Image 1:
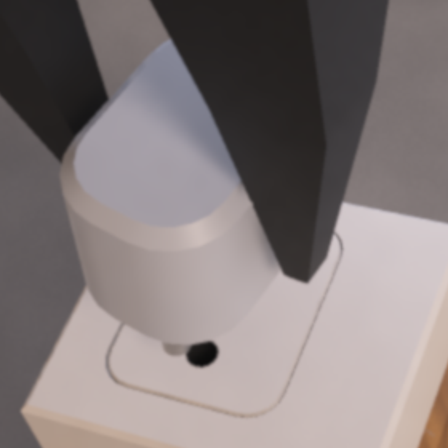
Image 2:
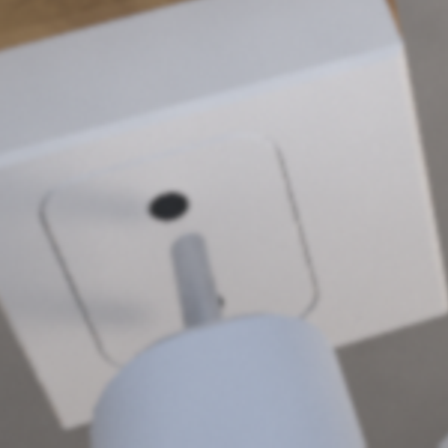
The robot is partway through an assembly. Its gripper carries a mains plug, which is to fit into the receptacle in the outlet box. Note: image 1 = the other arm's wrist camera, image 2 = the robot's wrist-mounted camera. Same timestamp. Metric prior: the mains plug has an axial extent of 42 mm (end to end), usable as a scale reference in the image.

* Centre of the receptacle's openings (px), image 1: (225, 303)
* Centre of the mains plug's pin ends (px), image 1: (212, 299)
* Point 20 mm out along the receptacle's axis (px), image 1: (201, 226)
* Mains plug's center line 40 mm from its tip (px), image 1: (191, 132)
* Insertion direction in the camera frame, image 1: [0.17, 0.56, 0.81]
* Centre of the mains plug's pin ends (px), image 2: (189, 300)
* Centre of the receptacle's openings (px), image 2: (187, 258)
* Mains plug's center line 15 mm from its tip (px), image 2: (213, 424)
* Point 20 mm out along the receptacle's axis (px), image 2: (198, 427)
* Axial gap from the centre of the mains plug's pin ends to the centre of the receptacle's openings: 4.0 mm
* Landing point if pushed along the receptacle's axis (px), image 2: (187, 270)
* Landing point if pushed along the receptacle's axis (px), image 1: (216, 314)
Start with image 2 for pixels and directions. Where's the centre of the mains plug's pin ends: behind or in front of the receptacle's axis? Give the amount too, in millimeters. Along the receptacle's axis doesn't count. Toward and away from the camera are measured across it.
Behind, 2.3 mm
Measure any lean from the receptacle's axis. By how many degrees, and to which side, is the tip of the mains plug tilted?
6° to the left
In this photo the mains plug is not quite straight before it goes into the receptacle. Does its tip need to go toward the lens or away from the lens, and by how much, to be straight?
Toward the lens, 2°
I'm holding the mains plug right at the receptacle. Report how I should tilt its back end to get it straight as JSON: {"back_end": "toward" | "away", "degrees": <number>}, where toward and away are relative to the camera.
{"back_end": "away", "degrees": 2}
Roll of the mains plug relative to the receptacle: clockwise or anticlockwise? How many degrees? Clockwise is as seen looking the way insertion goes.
Clockwise, 12°
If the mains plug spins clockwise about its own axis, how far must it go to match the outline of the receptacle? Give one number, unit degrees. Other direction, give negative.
-12
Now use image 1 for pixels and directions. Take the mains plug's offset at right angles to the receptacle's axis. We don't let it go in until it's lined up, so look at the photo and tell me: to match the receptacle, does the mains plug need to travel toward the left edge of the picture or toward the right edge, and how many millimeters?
Toward the right edge, 1.7 mm
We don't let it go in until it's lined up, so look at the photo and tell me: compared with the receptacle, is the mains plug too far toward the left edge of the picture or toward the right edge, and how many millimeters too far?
Toward the left edge, 1.7 mm
